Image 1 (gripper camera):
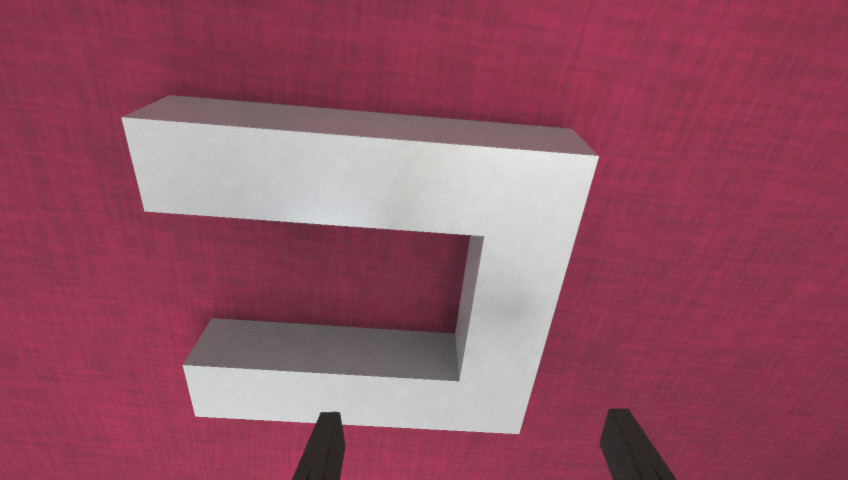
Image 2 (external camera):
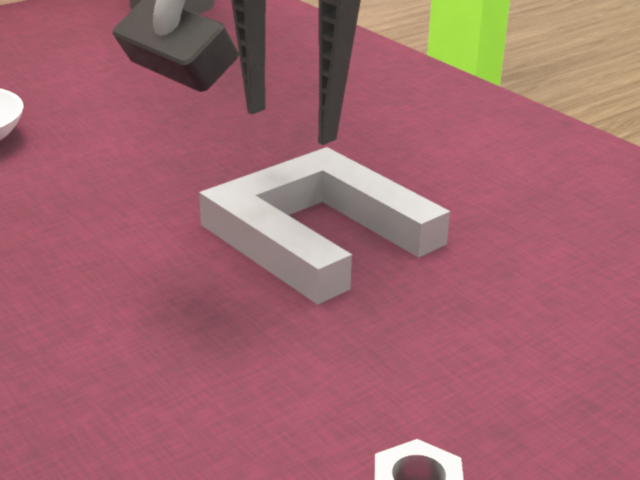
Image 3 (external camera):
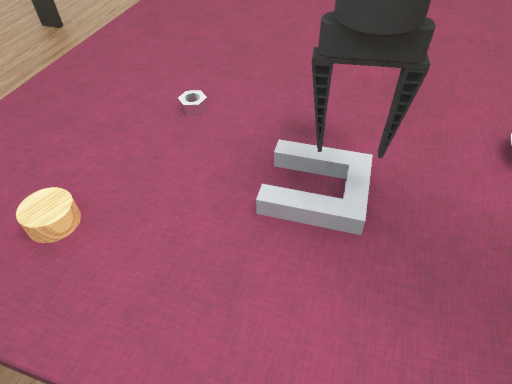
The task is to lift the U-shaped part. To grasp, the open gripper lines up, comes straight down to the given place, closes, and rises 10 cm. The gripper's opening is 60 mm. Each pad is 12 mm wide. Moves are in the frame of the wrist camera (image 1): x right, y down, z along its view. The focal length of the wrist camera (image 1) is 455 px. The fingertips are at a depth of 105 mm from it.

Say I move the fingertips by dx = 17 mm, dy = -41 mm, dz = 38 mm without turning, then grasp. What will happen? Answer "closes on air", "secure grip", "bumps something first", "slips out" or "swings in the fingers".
secure grip

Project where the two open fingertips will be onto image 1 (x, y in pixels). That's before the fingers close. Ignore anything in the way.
(419, 248) and (611, 246)

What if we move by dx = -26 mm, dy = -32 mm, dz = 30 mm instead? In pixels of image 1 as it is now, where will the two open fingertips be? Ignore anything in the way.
(274, 279) and (475, 276)

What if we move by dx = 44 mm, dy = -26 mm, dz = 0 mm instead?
(532, 318) and (793, 314)
